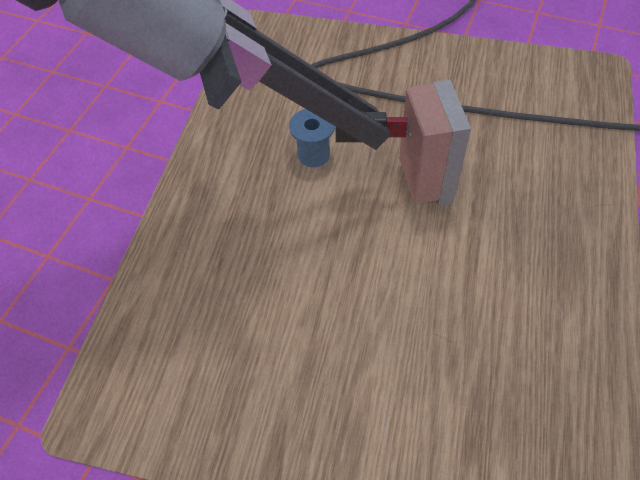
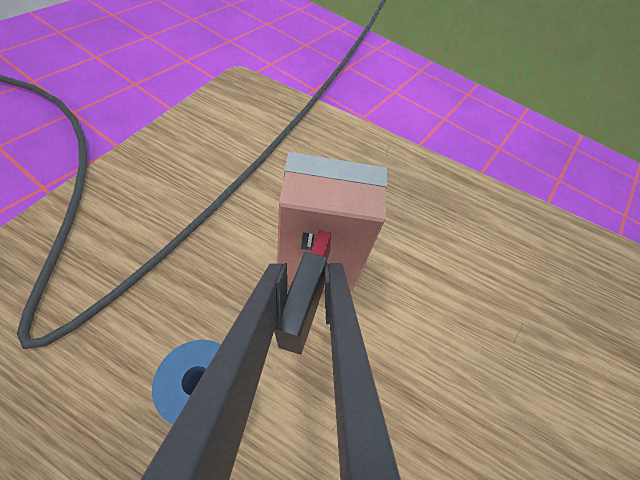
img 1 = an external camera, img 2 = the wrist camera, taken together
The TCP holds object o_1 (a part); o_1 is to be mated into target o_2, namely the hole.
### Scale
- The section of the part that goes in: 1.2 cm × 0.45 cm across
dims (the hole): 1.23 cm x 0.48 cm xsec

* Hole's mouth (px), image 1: (408, 127)
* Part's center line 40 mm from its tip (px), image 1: (337, 127)
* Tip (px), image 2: (325, 240)
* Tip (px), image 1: (406, 127)
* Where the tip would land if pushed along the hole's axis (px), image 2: (325, 233)
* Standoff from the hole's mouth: 3.5 mm
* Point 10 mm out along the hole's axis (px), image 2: (304, 263)
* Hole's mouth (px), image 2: (307, 241)
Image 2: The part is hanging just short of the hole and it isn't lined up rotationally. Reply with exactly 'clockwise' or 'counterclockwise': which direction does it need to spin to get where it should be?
clockwise
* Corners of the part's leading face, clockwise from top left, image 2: (319, 229), (331, 232), (330, 251), (319, 248)
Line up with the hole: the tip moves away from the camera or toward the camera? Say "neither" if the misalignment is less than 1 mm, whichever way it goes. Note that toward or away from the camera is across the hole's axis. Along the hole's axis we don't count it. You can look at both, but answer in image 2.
Away
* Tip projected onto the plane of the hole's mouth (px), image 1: (412, 126)
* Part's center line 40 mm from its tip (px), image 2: (289, 339)
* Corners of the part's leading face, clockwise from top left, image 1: (407, 116), (407, 121), (405, 137), (405, 132)
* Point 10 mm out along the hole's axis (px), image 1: (392, 130)
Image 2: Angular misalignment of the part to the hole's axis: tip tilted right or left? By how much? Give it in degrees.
Right, 11.1°
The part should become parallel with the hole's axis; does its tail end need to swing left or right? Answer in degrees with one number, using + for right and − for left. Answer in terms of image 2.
11.1
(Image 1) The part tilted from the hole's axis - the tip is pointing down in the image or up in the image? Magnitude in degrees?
Down, 8.8°
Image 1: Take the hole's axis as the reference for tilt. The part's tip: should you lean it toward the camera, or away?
away
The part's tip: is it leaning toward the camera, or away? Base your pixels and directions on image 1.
toward
